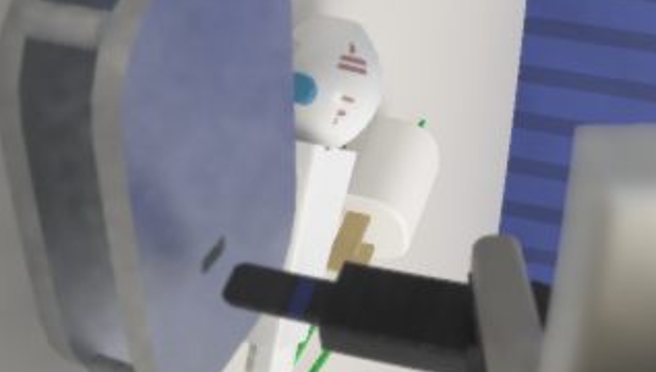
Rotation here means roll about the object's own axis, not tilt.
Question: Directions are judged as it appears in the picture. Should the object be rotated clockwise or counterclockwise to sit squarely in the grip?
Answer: clockwise

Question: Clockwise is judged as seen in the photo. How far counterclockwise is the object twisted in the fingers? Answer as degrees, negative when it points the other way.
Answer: 13

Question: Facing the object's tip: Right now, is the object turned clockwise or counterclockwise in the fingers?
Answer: clockwise
